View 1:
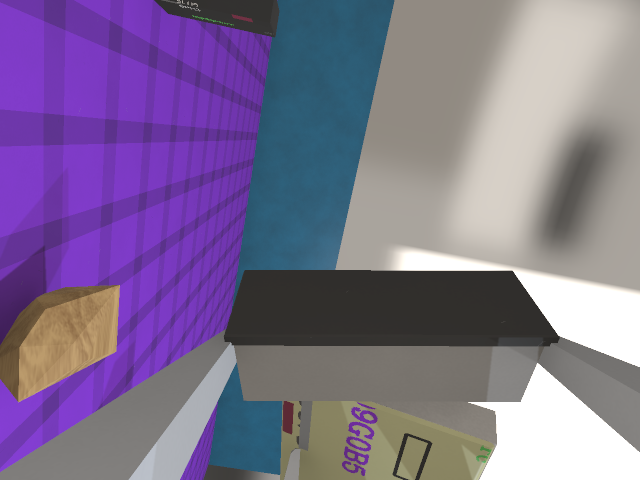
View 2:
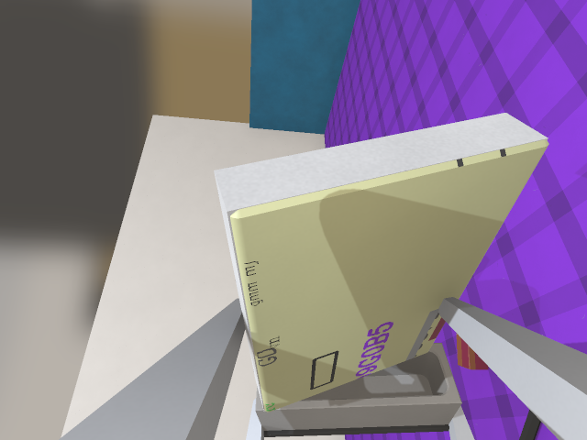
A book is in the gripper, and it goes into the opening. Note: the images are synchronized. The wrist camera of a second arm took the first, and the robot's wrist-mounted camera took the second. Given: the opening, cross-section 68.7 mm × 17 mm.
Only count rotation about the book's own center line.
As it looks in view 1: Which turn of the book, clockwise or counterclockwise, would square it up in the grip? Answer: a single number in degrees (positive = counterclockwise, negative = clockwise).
19

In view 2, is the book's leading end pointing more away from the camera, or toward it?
Away

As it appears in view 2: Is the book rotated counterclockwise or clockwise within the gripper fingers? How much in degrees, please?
Counterclockwise, 19°
